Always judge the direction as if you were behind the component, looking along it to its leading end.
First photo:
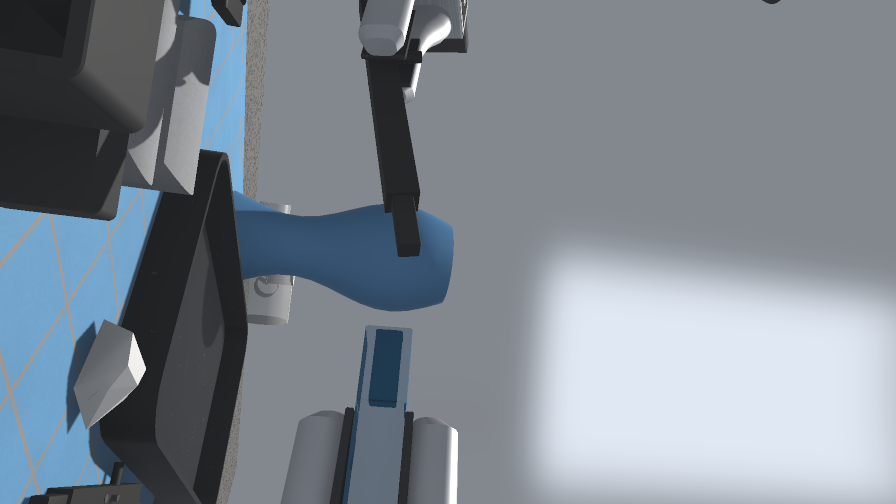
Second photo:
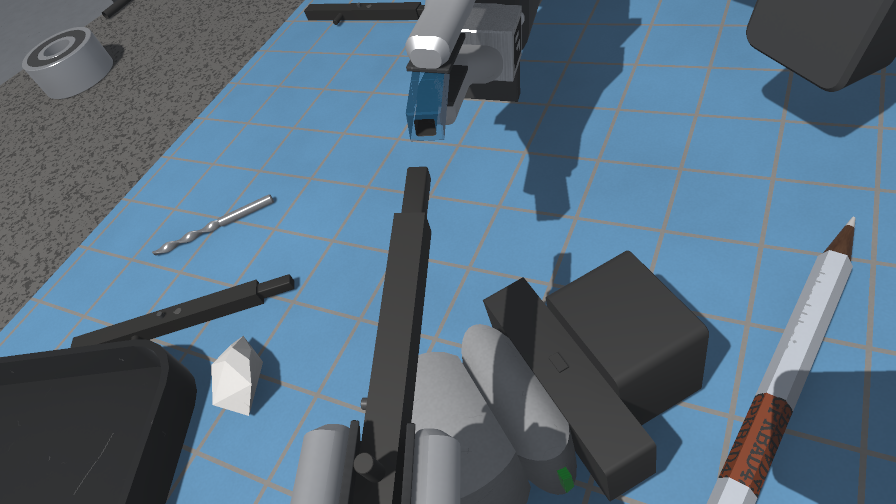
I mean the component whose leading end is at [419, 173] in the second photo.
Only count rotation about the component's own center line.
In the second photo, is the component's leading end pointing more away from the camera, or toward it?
Away

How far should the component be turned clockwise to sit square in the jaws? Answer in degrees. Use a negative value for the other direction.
13

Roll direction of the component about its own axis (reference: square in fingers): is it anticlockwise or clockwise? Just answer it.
Anticlockwise
